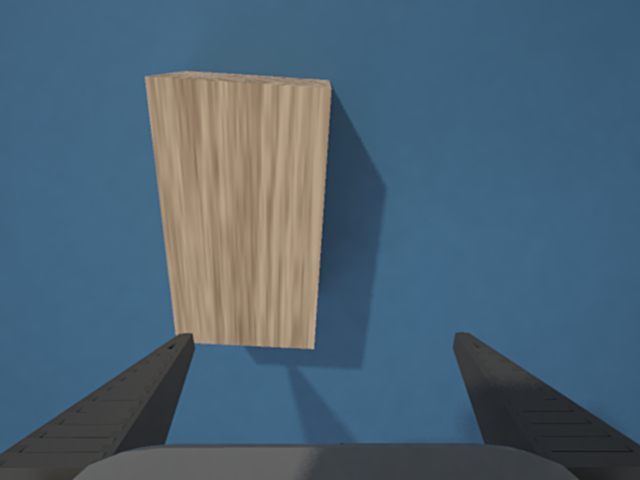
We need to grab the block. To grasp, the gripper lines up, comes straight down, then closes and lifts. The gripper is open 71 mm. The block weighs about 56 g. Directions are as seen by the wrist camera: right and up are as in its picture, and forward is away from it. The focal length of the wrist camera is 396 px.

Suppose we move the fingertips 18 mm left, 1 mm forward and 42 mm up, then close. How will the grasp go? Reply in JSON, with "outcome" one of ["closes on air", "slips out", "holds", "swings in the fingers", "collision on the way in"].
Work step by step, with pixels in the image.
Open fingertips: (127, 188) and (385, 186)
Their height above the table: 21 mm
Way in: clear.
The fingers overlap it by 8 mm from their tips.
Width at the pads: 42 mm
Once gripped, the pads press on it about 5° from head-on.
Weight: about 56 g
Center of mass: (251, 213), 10 mm horizontally from the middle of where it's gripped
The pads can hold that.
Answer: {"outcome": "holds"}

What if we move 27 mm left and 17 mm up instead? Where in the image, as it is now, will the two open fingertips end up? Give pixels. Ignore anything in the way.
(95, 280) and (354, 279)
